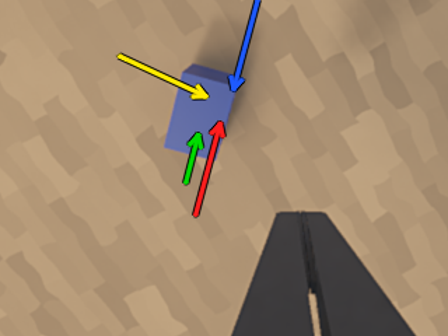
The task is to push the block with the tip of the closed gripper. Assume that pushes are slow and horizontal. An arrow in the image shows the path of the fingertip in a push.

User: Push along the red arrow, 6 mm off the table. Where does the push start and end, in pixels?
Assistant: From (195, 214) to (220, 123)

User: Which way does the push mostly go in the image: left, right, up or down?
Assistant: up

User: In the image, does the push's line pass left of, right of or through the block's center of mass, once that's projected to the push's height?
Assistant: Right of it

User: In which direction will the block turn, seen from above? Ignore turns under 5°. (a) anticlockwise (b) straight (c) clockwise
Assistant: a
